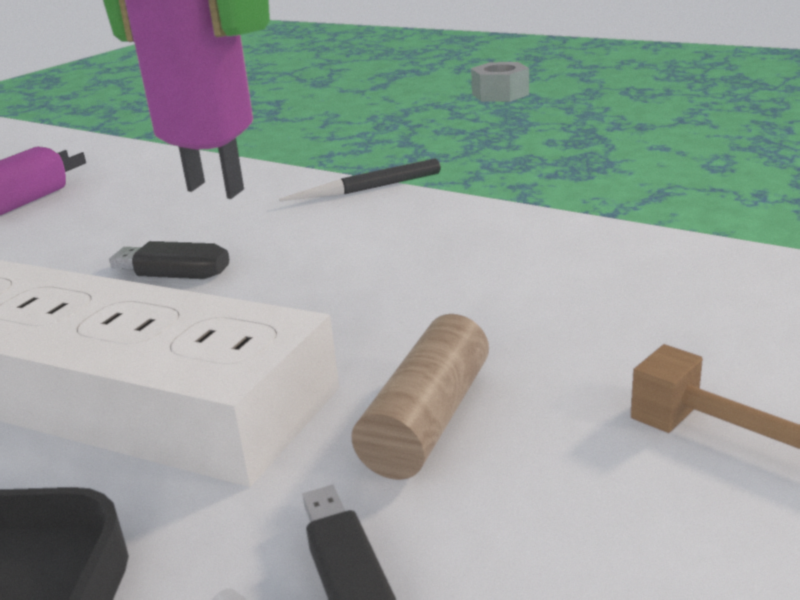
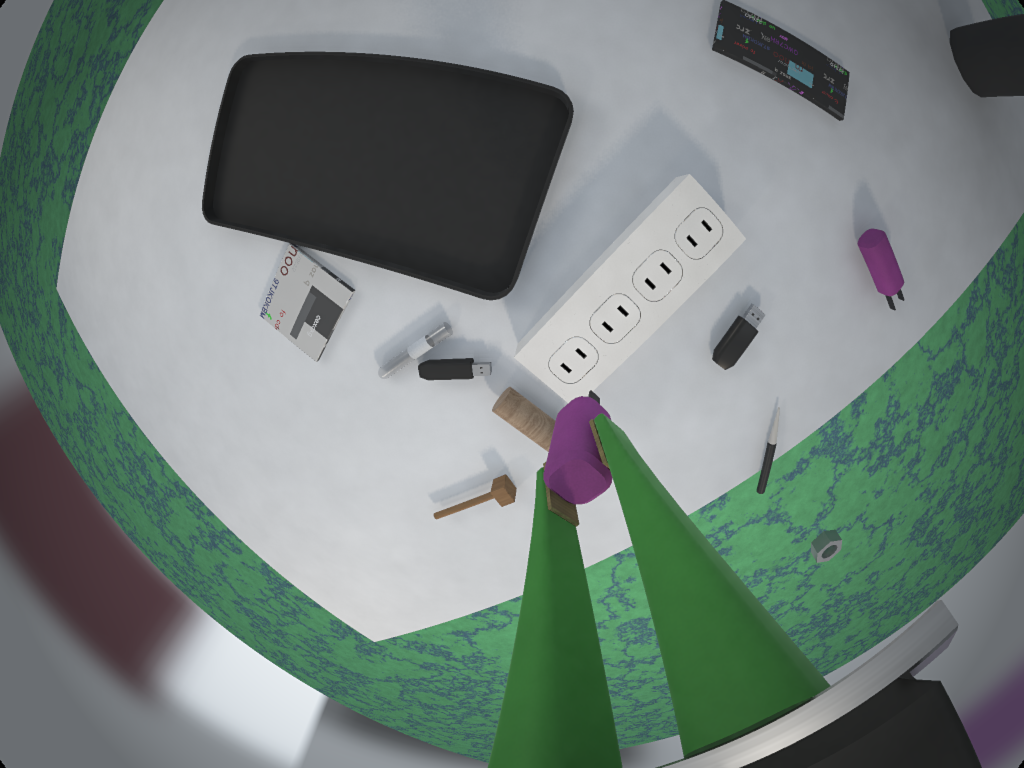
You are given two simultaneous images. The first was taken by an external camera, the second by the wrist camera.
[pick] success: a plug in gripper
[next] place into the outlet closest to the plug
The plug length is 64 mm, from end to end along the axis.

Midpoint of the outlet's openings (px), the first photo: (223, 339)
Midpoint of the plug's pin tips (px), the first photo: (216, 191)
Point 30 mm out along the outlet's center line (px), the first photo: (204, 243)
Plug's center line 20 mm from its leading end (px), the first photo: (203, 121)
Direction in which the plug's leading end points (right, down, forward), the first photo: [0.04, 0.83, 0.55]
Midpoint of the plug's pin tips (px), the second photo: (585, 402)
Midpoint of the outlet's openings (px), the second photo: (573, 360)
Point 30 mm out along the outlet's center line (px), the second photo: (575, 381)
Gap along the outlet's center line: 42 mm
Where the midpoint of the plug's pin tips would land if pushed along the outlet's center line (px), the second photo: (580, 369)
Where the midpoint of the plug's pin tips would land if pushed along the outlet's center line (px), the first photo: (241, 328)

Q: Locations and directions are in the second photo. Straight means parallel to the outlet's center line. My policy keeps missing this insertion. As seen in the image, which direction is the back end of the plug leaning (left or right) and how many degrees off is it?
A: Left, 6 degrees

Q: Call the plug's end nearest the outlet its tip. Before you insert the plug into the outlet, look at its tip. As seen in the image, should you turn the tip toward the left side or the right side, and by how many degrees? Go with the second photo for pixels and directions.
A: The left side, 6 degrees

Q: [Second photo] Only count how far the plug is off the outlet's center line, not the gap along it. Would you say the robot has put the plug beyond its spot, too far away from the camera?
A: Yes

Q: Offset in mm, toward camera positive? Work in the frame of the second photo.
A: -6 mm

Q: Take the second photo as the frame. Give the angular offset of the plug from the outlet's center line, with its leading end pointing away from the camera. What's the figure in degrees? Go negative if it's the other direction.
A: 1

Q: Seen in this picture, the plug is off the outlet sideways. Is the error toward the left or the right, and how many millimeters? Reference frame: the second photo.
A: Toward the right, 3 mm

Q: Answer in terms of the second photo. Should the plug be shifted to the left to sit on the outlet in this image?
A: Yes

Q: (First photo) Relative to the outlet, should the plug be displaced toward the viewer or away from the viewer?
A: Toward the viewer
